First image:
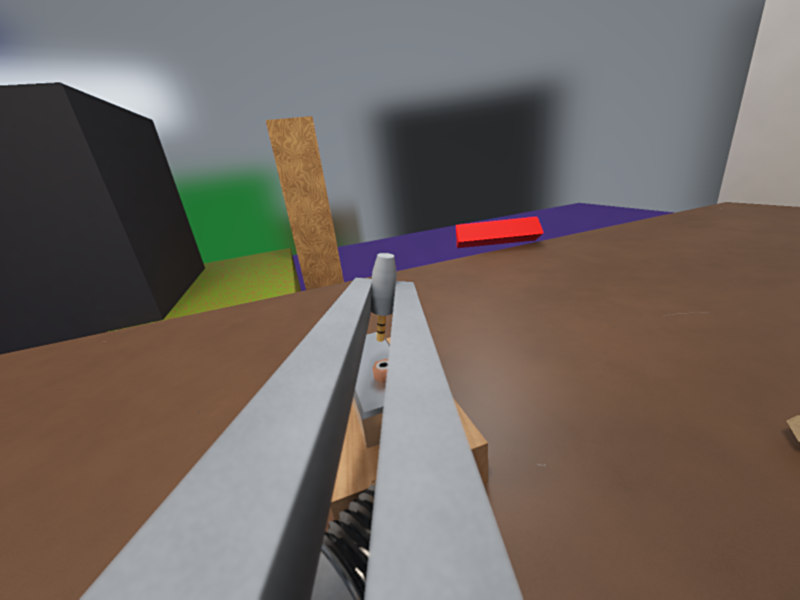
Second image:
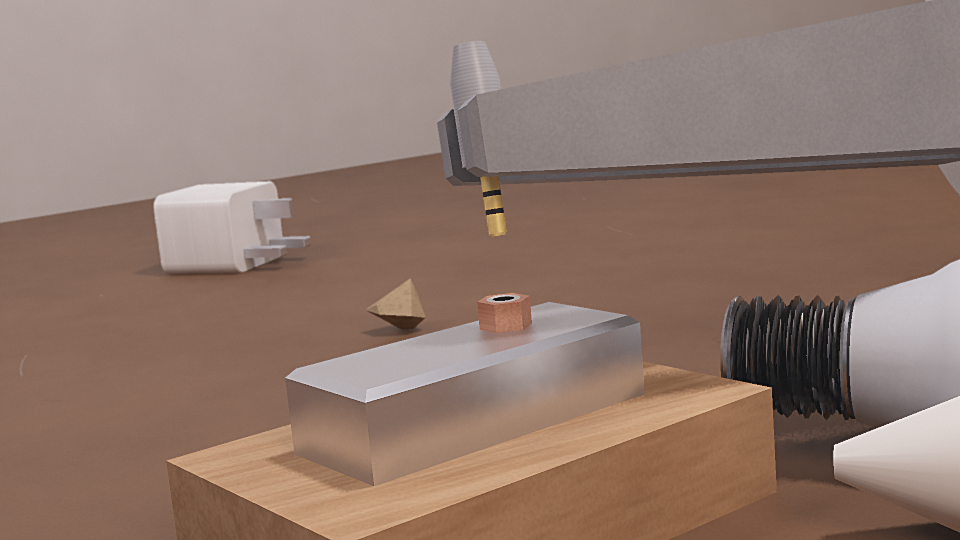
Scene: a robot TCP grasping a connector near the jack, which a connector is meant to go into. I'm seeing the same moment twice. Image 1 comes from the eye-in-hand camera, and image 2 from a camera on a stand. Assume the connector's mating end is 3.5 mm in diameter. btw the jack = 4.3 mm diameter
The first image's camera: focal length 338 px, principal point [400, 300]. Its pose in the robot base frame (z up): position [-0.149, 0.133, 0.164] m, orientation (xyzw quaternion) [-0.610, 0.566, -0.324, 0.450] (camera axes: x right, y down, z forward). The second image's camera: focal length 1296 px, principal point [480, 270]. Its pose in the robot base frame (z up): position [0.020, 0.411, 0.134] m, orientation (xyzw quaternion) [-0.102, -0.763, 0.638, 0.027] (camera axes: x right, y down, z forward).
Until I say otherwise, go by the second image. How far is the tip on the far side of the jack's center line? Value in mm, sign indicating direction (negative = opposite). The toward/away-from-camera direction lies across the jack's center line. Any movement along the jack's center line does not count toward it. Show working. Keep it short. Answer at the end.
The second image: tip at [498, 235], jack at [503, 298]
The first image: tip at [380, 340], jack at [383, 365]
Let g be the gap along the axis, d the offset away from the second image's camera, and s the offset to the right in the second image
s ≈ 0.1 mm
In the second image it looks 12.2 mm out along the axis: 0.98 g + 0.21 d = 12.2
In the first image it looks 0.3 mm across the axis (right is positive): 0.89 d - 0.46 s = 0.3
Solving: g = 12.4 mm, d = 0.4 mm
Answer: 0.4
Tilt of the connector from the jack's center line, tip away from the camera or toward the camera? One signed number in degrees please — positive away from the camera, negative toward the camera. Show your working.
If it were straight, the connector would be seen about 81° from end-on
It's seen about 91° from end-on
Its upper end leans 91 - 81 = 10° away from the camera, so its tip points toward the camera
Answer: -10
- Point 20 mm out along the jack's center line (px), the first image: [377, 324]
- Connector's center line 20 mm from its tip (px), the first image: [383, 297]
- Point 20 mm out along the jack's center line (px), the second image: [494, 197]
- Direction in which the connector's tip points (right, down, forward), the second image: [0.15, 0.99, 0.00]
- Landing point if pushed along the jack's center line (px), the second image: [503, 298]
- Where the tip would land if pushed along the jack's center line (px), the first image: [384, 365]
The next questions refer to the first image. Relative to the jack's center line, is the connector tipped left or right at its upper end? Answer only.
Right
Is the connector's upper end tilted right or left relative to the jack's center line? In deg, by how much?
11 degrees right
